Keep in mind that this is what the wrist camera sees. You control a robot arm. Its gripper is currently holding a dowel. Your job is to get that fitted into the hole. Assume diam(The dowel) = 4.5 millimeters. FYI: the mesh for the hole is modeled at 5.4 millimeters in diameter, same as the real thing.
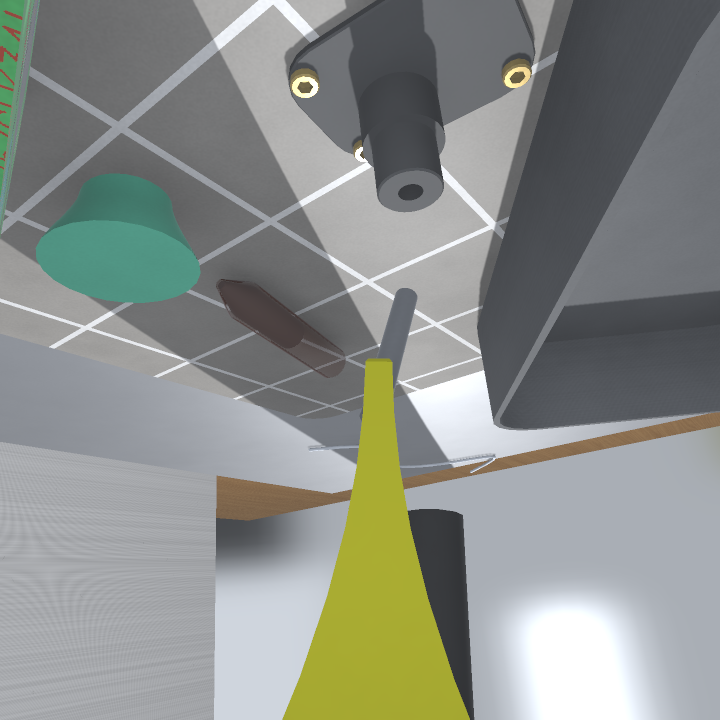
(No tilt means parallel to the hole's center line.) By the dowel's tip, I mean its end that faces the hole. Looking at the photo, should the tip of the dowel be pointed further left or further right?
It should be pointed further left.

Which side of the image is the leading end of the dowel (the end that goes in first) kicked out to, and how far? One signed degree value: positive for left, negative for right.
-14°

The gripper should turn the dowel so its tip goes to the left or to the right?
So the tip goes to the left.

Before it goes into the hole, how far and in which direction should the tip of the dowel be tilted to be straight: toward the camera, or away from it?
24° toward the camera

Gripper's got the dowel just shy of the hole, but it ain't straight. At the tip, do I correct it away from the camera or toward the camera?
Toward

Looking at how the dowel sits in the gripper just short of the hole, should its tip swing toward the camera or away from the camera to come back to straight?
Its tip should swing 24° toward the camera.

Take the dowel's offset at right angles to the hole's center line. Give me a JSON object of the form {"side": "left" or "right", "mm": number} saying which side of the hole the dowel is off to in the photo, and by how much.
{"side": "left", "mm": 4}

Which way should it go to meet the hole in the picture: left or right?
Right
